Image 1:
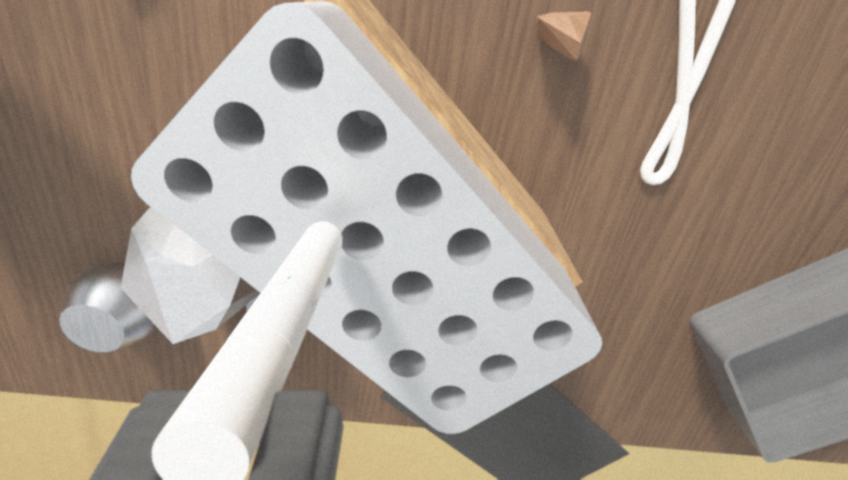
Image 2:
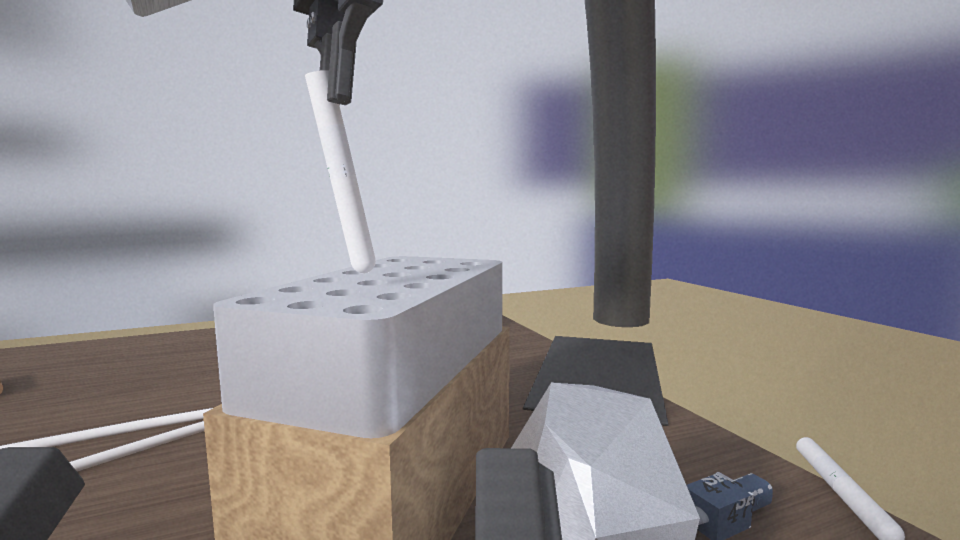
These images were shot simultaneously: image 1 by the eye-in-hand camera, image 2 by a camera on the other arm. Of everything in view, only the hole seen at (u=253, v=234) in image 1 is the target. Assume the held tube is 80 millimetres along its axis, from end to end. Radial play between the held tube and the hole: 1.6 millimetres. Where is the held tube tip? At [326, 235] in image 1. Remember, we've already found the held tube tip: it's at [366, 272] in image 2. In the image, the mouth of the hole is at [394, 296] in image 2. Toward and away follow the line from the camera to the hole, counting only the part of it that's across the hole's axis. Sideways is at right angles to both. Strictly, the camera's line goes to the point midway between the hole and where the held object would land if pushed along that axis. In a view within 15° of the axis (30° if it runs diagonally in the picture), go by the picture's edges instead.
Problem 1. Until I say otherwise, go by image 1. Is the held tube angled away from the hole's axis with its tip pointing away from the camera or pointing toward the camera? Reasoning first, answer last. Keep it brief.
Tip at [326, 235]
50 mm back along its center line: [276, 323]
If it were straight, that would be at [272, 367]
The difference has a component of 38.4 px toward the camera
At about 4.32 px/mm, that's 38.4 / 4.32 = 8.9 mm
Its rear end leans asin(8.9 / 50) = 10° that way, so its tip points away from the camera
Answer: away
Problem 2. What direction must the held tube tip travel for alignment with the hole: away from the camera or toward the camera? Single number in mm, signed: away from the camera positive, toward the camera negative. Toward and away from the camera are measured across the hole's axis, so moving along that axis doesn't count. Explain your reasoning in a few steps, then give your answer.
Image 1: tip at [326, 235], hole at [253, 234]
Image 2: tip at [366, 272], hole at [394, 296]
Let g be the gap along the axis, d the offset away from image 1's camera, and s the offset to the right in image 1
s ≈ 17.7 mm
In image 1 it looks -10.5 mm out along the axis: 0.57 g + 0.82 d - 0.09 s = -10.5
In image 2 it looks 10.3 mm out along the axis: 0.98 g - 0.04 d + 0.2 s = 10.3
Solving: g = 6.3 mm, d = -15.2 mm
Answer: 15.2
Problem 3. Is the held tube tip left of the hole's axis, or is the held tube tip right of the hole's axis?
right
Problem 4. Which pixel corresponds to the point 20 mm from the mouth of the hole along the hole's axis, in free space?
[226, 272]
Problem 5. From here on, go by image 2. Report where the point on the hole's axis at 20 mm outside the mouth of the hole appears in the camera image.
[392, 244]
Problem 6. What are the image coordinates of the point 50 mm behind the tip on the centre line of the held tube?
[337, 151]
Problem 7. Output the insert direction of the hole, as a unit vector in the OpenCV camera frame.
[0.00, 0.99, 0.16]
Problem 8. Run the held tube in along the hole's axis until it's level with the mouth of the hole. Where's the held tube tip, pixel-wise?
[366, 287]
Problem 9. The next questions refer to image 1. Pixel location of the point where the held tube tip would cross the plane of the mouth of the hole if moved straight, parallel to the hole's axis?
[330, 225]
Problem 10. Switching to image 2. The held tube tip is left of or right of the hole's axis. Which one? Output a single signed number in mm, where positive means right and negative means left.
-10.6
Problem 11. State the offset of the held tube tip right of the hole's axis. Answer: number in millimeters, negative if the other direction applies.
-10.6
